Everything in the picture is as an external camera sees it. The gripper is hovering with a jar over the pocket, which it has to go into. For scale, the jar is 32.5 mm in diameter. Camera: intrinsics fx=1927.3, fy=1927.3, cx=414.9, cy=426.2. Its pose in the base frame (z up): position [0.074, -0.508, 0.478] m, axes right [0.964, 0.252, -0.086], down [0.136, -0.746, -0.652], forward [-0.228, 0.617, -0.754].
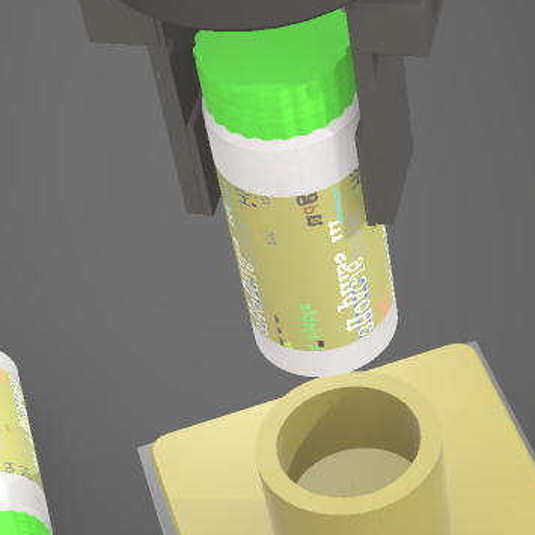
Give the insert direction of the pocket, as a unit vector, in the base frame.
[0.00, 0.00, -1.00]
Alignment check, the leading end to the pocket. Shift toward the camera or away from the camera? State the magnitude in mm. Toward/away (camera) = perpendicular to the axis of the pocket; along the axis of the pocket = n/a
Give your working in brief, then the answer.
Leading end at [326, 327], pocket at [348, 440]
Gap along the axis ≈ 40.8 mm
Pushed straight in, it lands at [347, 444]
Its miss has a component of 3.4 px toward the camera
Scale that way ≈ 3.13 px/mm
Offset = 3.4 / 3.13 = 1.1 mm
So: 1.1 mm away
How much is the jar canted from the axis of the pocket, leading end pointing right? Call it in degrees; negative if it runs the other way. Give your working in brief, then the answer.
Leading end at [326, 327]
50 mm back along its center line: [296, 166]
If it were straight, that would be at [297, 160]
The difference has a component of 2.1 px left
At about 4.87 px/mm, that's 2.1 / 4.87 = 0.4 mm
Its tail end leans asin(0.4 / 50) = 0° that way
So: 0
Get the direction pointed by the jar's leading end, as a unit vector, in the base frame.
[-0.01, 0.04, -1.00]
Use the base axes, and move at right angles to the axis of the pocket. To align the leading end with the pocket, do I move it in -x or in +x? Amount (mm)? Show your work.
Move right ≈ 0.4 mm, along [0.92, 0.40, 0.00]
Move away from the camera ≈ 1.1 mm, along [-0.40, 0.92, 0.00]
x: 0.4 × 0.92 + 1.1 × -0.4 = -0.1 mm
So: 0.1 mm -x
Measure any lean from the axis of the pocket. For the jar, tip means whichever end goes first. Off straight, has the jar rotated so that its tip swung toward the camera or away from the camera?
Away from the camera
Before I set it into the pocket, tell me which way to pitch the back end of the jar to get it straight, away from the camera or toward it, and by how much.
Away from the camera by 2°
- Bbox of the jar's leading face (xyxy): [264, 281, 389, 375]
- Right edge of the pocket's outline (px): [419, 428]
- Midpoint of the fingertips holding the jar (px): [301, 183]
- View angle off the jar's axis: 42 degrees
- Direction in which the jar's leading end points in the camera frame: [0.09, 0.62, 0.78]
